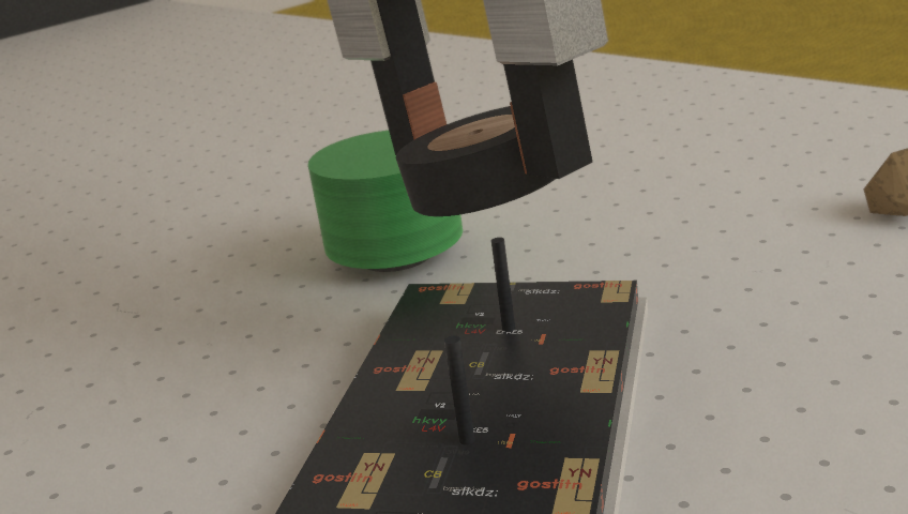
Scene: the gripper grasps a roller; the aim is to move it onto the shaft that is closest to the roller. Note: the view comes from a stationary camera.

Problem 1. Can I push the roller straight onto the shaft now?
Not yet. Tilt the roller's back end 10° right and 5° closer to the camera, pivoting on its bottom. Move the roller 7.2 mm closer to the camera. Then guide it straight on.
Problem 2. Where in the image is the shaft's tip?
[497, 240]
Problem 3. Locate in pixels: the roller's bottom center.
[491, 184]
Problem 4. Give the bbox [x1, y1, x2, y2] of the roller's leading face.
[413, 153, 571, 217]
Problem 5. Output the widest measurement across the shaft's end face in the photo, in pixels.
14 px
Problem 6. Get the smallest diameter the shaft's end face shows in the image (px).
5 px
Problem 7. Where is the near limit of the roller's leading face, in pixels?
[493, 208]
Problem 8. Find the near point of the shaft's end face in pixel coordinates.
[498, 242]
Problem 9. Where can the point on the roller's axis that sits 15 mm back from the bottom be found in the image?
[476, 136]
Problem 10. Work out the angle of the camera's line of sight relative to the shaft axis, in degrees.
66°
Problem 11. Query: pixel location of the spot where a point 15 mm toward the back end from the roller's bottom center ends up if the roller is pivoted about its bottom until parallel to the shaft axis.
[485, 135]
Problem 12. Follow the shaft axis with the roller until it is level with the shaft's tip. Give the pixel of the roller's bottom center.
[497, 230]
